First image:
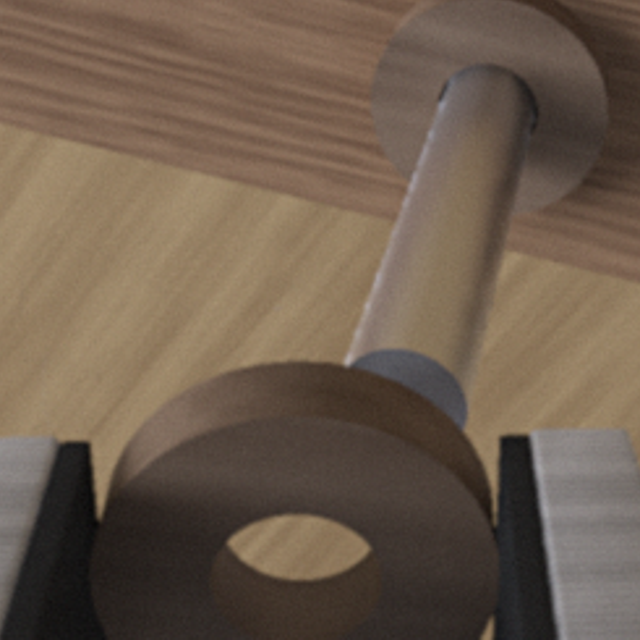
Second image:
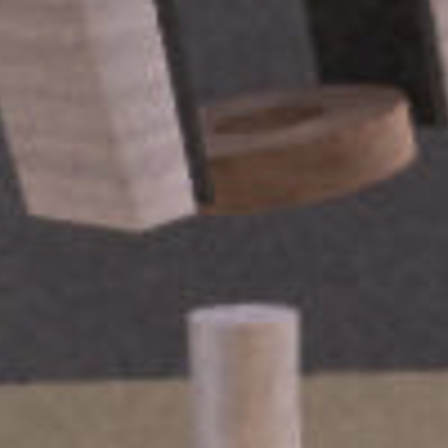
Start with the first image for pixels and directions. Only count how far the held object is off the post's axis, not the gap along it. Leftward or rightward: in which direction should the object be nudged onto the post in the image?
Rightward

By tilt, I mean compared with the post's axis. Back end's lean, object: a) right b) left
a

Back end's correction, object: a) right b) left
b

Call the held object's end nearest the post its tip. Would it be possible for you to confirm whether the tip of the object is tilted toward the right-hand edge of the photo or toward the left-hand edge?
It is tilted toward the left-hand edge.
